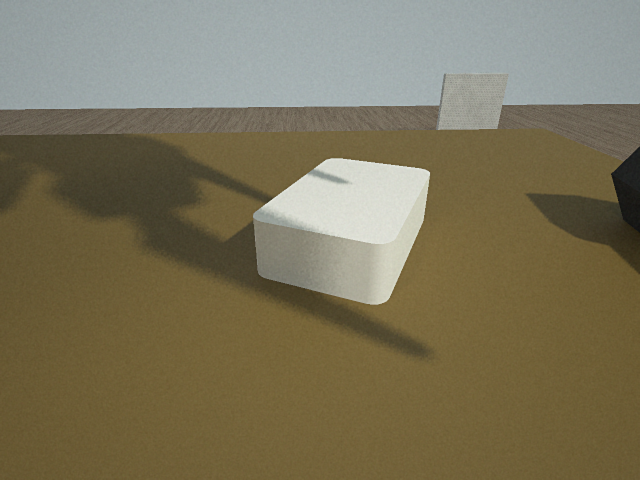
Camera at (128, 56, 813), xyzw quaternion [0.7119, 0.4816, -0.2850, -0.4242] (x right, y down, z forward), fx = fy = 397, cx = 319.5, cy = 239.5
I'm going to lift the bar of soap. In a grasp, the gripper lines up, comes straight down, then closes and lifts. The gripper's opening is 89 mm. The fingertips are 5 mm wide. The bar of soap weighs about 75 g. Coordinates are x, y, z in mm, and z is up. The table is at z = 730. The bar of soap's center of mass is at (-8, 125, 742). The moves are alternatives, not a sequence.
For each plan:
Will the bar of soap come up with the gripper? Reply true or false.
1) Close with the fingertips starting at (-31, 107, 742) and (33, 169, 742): true
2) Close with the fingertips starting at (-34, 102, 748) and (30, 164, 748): true
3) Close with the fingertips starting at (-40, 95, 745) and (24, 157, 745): true
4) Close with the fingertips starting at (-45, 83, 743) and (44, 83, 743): false
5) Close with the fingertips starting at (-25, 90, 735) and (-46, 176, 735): false
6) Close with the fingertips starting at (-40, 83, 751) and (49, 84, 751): false
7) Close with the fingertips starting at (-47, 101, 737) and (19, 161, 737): true
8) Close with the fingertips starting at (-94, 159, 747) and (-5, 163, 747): false
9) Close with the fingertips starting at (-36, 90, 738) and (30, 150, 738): true
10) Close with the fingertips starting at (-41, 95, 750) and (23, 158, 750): true
